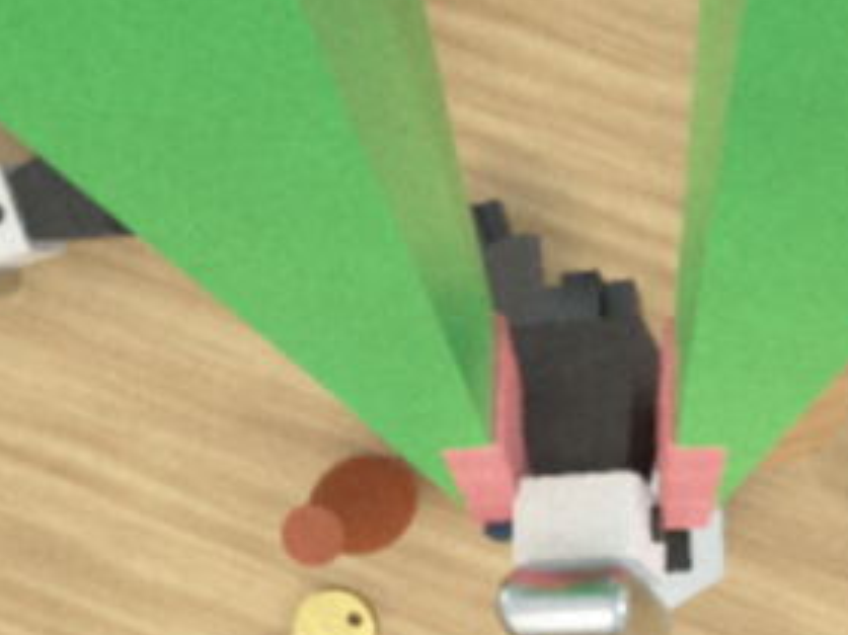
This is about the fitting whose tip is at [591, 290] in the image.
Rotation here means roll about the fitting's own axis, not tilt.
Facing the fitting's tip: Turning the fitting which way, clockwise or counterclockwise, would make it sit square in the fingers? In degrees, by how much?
counterclockwise, 12°

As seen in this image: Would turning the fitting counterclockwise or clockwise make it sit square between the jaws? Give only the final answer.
clockwise

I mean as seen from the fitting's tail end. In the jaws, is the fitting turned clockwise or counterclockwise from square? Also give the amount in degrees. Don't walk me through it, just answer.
counterclockwise, 12°

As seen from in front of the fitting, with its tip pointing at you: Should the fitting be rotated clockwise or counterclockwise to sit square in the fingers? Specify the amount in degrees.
counterclockwise, 12°
